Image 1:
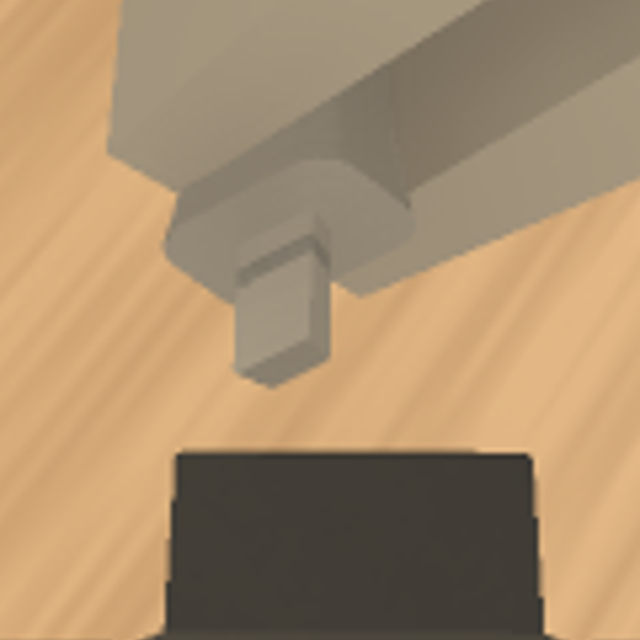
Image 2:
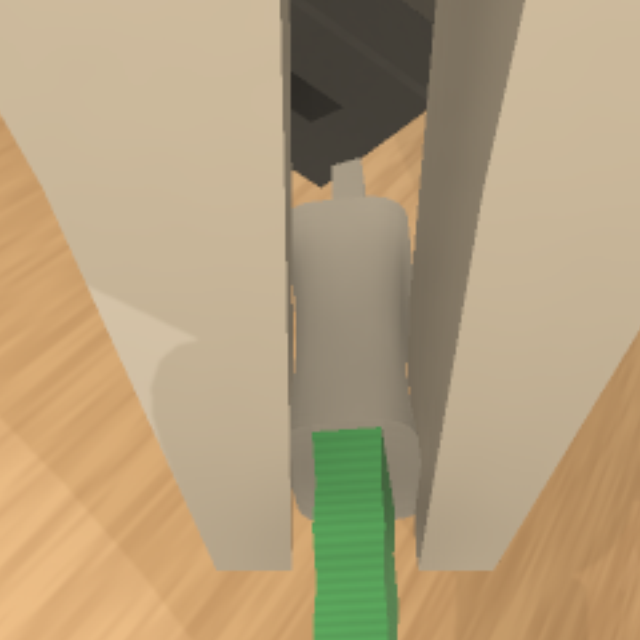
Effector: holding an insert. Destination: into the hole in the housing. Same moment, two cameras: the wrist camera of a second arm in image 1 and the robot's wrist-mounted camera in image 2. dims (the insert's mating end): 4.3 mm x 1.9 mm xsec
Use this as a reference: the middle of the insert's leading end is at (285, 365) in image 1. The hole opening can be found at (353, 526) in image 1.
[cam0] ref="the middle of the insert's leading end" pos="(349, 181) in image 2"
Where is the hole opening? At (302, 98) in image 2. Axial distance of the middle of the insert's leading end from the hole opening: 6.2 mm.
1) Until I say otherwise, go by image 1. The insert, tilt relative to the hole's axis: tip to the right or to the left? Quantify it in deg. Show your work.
Tip at (285, 365)
10 mm back along its center line: (290, 162)
If it were straight, that would be at (290, 162)
The difference has a component of 0.0 px to the left
At about 21.92 px/mm, that's 0.0 / 21.92 = 0.0 mm
Its rear end leans asin(0.0 / 10) = 0° that way
So: 0°
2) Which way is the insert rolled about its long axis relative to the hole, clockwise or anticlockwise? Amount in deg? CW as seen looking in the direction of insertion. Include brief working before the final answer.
Across its tip, its midline runs from (248, 384) to (323, 346)
Matched to the hole, that would run from (236, 365) to (335, 365)
So it's rolled about 40° clockwise
So: clockwise, 40°
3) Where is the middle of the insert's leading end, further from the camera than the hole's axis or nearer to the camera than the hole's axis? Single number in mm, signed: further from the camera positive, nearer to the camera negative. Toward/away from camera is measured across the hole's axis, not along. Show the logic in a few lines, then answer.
Image 1: tip at (285, 365), hole at (353, 526)
Image 2: tip at (349, 181), hole at (302, 98)
Let g be the gap along the axis, d the offset away from image 1's camera, and s the offset to the right in image 1
s ≈ -2.9 mm
In image 1 it looks 6.0 mm out along the axis: 0.87 g - 0.49 d - 0.01 s = 6.0
In image 2 it looks 5.1 mm out along the axis: 0.7 g + 0.53 d - 0.48 s = 5.1
Solving: g = 6.2 mm, d = -1.2 mm
So: -1.2
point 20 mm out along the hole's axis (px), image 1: (352, 109)
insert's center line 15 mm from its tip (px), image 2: (353, 378)
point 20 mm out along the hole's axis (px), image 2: (302, 351)
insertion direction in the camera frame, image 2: [0.00, -0.86, 0.51]
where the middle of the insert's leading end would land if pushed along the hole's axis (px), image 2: (347, 109)
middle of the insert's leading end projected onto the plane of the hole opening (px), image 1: (282, 508)
